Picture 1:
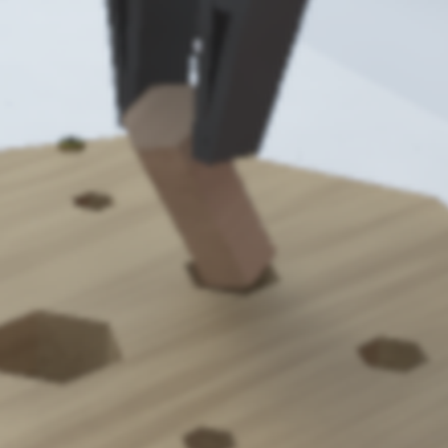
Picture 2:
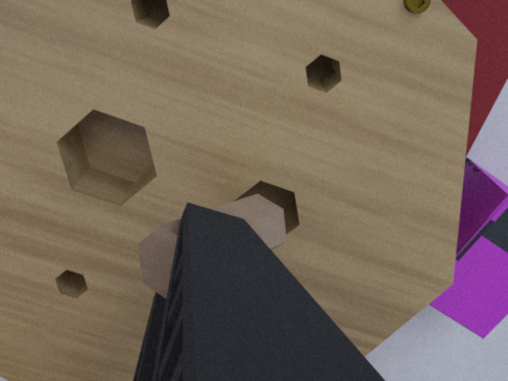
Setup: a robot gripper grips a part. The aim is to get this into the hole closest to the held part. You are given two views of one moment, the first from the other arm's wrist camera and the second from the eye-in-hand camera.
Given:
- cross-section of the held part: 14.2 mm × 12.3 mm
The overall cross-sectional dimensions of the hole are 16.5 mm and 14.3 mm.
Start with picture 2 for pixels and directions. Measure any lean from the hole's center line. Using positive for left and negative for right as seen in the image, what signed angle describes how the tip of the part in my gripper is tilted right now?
-30°
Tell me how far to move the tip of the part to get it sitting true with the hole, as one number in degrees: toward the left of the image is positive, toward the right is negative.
30°
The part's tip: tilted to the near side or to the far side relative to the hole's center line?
far side
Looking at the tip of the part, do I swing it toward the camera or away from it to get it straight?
Toward
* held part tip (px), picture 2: (260,224)
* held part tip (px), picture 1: (236,255)
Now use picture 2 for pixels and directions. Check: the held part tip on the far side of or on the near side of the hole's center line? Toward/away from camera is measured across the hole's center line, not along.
far side
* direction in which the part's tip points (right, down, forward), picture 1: [0.34, 0.73, 0.59]
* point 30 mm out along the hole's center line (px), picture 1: (240,98)
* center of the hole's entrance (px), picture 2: (266,213)
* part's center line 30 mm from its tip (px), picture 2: (178,259)
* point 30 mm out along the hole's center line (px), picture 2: (268,279)
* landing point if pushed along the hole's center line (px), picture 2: (260,217)
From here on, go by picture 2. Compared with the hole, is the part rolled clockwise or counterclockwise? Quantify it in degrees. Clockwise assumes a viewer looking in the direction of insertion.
0°
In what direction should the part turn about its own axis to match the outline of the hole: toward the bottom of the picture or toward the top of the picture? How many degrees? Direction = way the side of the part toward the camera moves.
0°
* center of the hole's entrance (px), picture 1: (232,272)
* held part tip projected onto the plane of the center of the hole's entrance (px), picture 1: (234,277)
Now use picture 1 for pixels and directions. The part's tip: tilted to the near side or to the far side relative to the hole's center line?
far side
